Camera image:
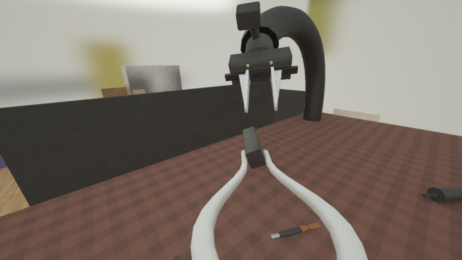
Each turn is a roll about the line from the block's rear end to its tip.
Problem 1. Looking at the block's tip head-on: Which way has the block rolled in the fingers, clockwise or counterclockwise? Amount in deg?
21 degrees clockwise
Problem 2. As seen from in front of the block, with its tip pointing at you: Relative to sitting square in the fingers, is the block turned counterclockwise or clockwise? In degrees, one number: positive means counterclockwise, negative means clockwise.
-21
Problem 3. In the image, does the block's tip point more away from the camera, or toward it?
away
